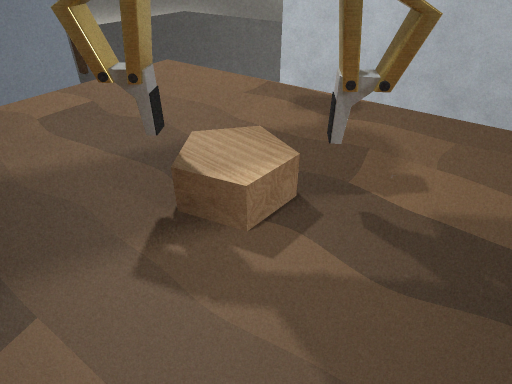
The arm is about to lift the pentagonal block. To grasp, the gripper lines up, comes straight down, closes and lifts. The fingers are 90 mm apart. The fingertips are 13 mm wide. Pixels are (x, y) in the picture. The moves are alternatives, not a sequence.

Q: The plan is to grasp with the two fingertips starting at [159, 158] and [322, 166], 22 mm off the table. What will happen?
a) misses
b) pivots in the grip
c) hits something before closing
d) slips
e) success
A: e

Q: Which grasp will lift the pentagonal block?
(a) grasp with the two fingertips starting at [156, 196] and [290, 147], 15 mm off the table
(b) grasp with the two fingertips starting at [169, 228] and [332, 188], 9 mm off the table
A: (a)

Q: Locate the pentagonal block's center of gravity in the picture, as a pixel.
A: [234, 172]

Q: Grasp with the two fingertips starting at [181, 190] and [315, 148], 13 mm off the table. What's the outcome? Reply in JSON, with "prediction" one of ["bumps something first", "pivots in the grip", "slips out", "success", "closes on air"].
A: {"prediction": "bumps something first"}

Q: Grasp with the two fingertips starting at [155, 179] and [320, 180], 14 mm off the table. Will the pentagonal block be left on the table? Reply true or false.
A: false

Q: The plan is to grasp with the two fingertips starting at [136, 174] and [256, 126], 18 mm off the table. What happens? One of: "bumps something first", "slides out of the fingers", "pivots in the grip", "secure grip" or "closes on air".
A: slides out of the fingers

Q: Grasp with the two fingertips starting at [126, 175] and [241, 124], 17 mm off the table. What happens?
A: A finger catches its edge, and pushes it aside.

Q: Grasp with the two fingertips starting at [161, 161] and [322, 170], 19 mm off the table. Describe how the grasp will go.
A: It's held firmly, and lifts cleanly.

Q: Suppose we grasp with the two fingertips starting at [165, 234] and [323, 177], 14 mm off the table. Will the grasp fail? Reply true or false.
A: true

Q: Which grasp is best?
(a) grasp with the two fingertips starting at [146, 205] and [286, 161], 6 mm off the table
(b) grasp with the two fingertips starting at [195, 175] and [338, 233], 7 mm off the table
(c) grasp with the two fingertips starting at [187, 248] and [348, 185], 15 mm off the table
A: (a)
